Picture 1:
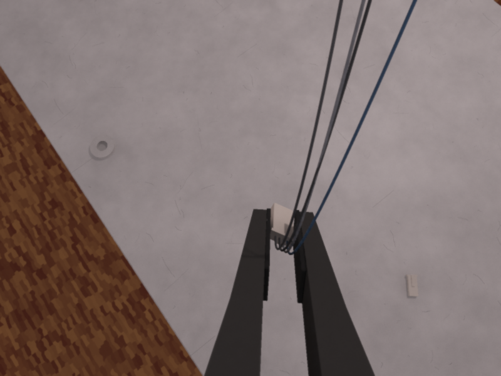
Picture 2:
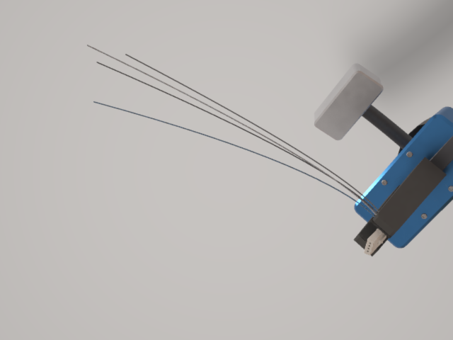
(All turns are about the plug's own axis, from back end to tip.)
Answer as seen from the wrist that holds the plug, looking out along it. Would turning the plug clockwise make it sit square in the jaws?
No
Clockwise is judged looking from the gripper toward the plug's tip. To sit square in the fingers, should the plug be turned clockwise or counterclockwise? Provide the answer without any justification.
Counterclockwise
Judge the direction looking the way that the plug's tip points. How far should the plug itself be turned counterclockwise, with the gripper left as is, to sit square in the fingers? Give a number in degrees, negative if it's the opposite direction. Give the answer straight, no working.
23
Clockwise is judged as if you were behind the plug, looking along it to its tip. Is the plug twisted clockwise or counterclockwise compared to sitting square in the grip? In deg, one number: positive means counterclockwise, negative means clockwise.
-23
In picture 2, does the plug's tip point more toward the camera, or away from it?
Toward
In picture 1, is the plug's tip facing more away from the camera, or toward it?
Away
